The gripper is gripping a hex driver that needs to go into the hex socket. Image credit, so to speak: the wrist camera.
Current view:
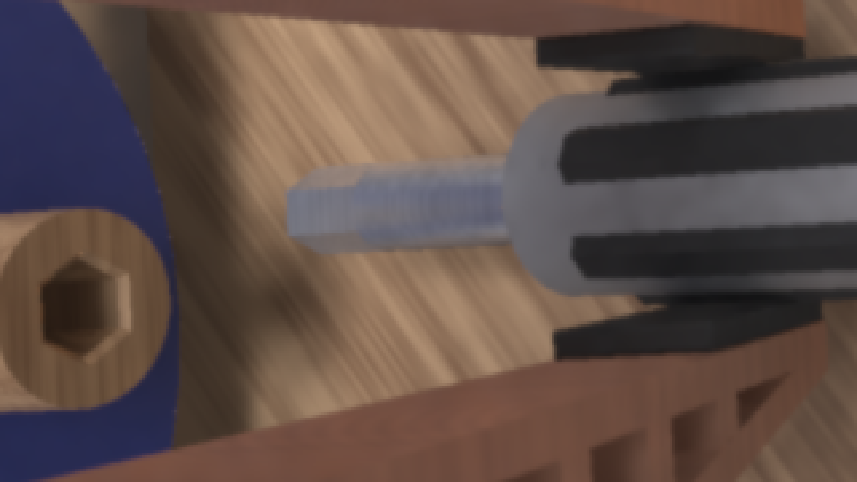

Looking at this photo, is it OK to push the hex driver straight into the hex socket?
No. Tilt the hex driver's rear end 8° away from the camera, pivoting on its leading end. Move the hex driver 8 mm down in the image and 19 mm towards the camera. Then guide it straight in.

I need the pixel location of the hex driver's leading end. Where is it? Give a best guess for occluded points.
[315, 211]

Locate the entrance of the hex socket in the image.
[86, 307]

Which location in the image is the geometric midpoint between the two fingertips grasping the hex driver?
[745, 183]

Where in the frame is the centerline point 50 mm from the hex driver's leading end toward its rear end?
[720, 185]

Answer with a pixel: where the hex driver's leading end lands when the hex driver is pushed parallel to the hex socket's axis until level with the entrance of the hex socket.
[253, 215]

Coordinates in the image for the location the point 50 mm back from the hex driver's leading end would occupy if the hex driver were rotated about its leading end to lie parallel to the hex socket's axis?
[762, 179]
